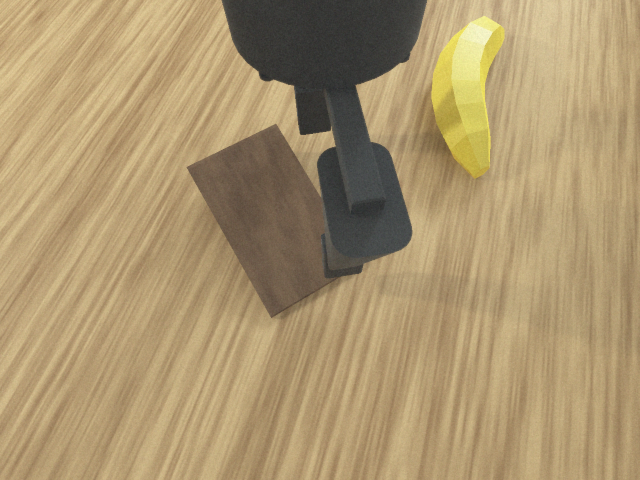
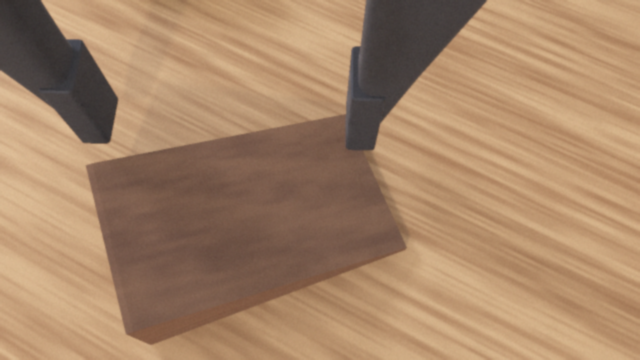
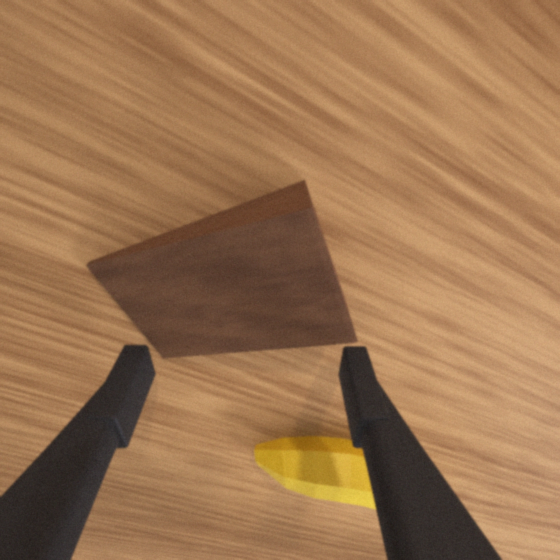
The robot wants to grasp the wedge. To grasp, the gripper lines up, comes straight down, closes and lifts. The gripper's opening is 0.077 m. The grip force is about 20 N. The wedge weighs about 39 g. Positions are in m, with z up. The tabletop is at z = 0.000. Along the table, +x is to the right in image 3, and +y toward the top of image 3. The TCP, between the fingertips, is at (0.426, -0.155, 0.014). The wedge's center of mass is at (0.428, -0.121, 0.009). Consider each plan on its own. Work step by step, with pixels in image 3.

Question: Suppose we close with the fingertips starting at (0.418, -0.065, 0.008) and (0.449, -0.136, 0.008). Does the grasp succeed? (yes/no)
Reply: Open fingertips: (202, 118) and (302, 316)
Their height above the table: 0.008 m
Way in: a finger hits the wedge at (331, 343).
Answer: no

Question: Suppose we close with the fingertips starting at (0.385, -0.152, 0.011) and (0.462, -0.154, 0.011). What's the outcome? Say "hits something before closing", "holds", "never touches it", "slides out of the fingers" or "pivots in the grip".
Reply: Open fingertips: (148, 350) and (333, 352)
Their height above the table: 0.011 m
Way in: clear.
The fingers overlap it by 0.006 m from their tips.
They meet a corner or a slope.
That's too steep for friction to hold.
Answer: slides out of the fingers

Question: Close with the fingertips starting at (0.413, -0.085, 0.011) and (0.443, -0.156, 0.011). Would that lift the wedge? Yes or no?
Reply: Open fingertips: (190, 193) and (287, 357)
Their height above the table: 0.011 m
Way in: clear.
The fingers overlap it by 0.008 m from their tips.
Width at the pads: 0.053 m
Once gripped, the pads press on it head-on.
Weight: about 39 g
Center of mass: (247, 284), 0.000 m horizontally from the middle of where it's gripped
The pads can hold that.
Answer: Yes

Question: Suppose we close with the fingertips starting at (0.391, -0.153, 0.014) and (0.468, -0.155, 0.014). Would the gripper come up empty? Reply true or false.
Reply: Open fingertips: (161, 359) and (349, 360)
Their height above the table: 0.014 m
Way in: clear.
The fingers overlap it by 0.001 m from their tips.
They meet a corner or a slope.
That's too steep for friction to hold.
Answer: true

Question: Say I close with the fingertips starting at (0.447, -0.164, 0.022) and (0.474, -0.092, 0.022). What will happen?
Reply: Open fingertips: (297, 392) and (399, 228)
Their height above the table: 0.022 m
Way in: clear.
The fingers overlap it by 0.002 m from their tips.
They meet a corner or a slope.
That's too steep for friction to hold.
Answer: It slips out of the fingers as they lift.
